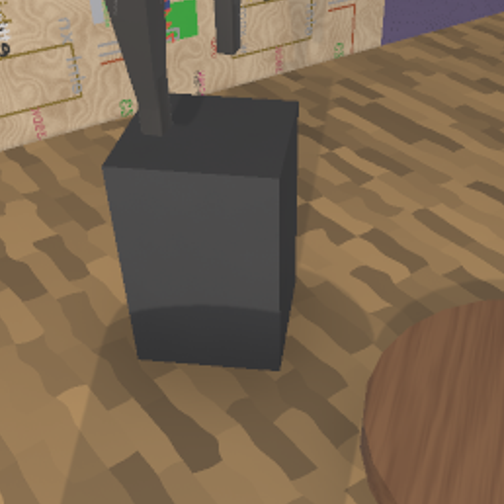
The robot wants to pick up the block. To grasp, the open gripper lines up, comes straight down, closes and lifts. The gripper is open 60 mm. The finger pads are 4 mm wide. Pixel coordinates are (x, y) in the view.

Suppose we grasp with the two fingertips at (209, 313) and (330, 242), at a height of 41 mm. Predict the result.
It slips out as the fingers close.
